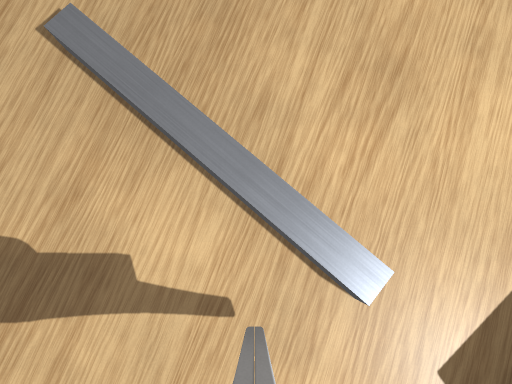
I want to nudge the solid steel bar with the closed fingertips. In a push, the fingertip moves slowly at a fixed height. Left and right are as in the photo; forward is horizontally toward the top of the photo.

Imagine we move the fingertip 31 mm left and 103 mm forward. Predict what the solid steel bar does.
It slides along with almost no turn.
